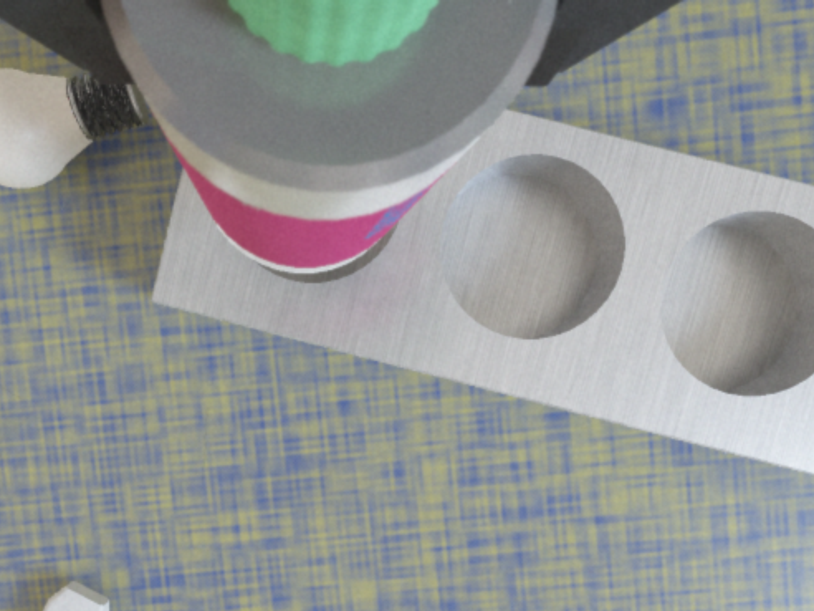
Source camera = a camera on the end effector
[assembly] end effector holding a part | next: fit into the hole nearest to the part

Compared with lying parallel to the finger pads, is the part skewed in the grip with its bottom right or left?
Left
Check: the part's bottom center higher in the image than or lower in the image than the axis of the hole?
Lower
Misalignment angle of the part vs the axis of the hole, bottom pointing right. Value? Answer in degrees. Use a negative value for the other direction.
-4.7
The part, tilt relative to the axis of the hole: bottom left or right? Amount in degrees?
Left, 4.7 degrees
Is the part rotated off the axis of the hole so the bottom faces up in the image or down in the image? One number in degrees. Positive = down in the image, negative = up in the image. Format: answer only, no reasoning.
-1.2
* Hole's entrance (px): x=313, y=191
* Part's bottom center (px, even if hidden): x=303, y=170
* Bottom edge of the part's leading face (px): x=303, y=264
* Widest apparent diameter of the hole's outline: 185 px
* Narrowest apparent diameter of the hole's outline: 179 px
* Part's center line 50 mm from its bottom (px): x=314, y=85
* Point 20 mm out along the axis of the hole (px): x=310, y=170
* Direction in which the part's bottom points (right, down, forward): [-0.04, -0.08, 1.00]
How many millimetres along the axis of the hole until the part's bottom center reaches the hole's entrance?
Unclear when looking along the axis: about 18 to 37 mm. A side view would help.
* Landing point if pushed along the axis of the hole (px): x=308, y=199
